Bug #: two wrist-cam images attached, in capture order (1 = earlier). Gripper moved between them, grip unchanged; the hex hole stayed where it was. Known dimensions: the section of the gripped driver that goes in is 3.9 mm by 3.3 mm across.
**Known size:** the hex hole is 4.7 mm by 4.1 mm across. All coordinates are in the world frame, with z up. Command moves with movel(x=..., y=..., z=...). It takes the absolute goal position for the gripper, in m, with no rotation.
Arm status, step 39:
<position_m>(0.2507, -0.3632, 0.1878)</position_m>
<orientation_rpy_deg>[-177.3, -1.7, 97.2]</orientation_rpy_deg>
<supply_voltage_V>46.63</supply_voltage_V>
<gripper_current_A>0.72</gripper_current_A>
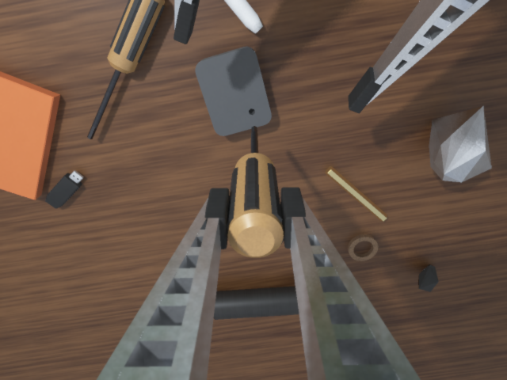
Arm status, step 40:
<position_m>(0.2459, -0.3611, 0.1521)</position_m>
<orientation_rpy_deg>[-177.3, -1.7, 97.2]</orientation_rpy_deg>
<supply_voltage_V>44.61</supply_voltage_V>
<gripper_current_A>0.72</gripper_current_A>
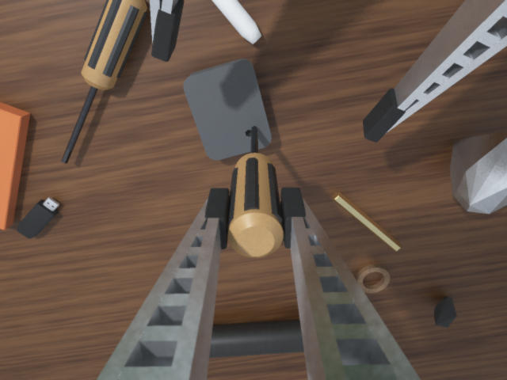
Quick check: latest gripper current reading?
0.72 A
